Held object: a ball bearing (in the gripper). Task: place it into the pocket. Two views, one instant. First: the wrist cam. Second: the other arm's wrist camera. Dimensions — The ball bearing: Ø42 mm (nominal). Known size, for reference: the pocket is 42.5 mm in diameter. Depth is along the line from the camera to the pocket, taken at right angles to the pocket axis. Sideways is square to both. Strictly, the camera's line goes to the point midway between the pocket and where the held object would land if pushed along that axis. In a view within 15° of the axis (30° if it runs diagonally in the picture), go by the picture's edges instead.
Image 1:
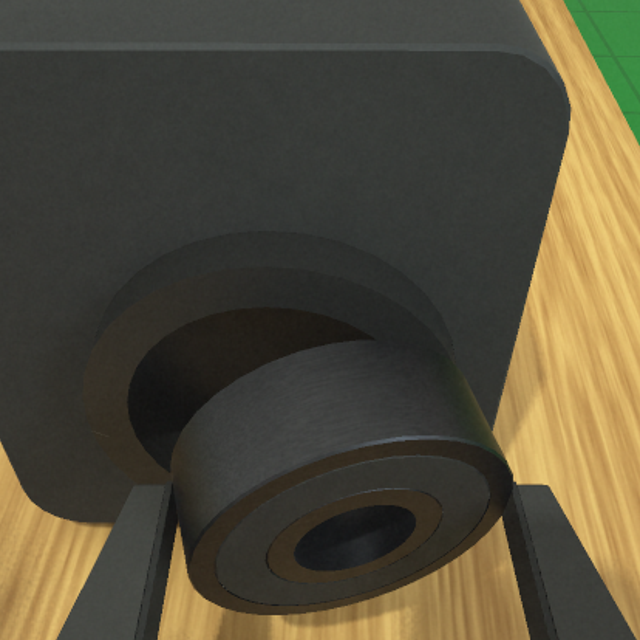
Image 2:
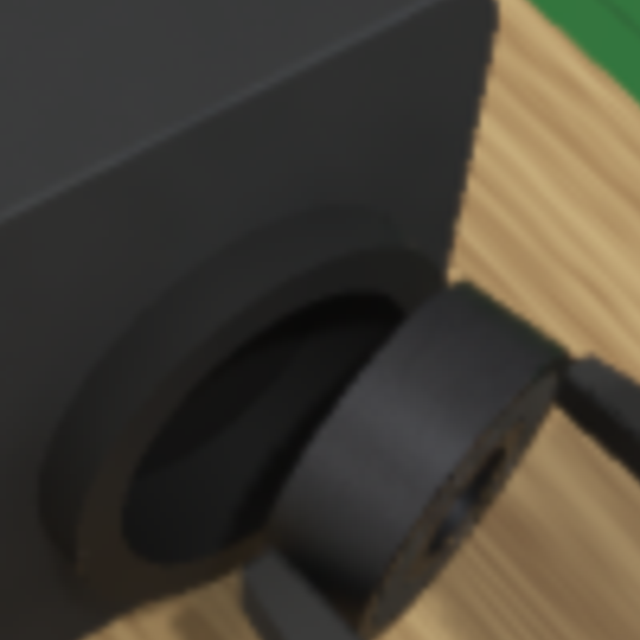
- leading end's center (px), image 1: (325, 447)
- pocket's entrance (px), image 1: (273, 420)
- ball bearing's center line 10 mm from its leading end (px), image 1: (345, 510)
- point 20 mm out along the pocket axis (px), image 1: (267, 535)
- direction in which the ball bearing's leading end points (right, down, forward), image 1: [-0.26, -0.76, 0.59]
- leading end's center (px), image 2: (365, 430)
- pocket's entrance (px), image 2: (268, 431)
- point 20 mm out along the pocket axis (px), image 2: (378, 548)
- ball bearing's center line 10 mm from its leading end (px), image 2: (435, 480)
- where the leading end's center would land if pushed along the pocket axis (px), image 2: (321, 385)
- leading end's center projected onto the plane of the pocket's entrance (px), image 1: (325, 404)
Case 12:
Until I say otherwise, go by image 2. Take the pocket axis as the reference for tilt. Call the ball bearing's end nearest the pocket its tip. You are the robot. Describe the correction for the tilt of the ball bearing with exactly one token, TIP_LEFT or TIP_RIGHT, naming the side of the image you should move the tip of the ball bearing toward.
TIP_RIGHT
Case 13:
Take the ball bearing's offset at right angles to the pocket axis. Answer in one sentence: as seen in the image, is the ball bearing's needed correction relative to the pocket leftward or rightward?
Its needed correction is leftward.
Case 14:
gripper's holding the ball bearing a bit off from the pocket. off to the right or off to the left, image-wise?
to the right
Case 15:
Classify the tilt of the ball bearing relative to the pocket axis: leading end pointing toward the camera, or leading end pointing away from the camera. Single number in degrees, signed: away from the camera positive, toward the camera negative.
-12.7
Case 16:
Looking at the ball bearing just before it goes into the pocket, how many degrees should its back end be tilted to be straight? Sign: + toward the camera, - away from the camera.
+12.7°
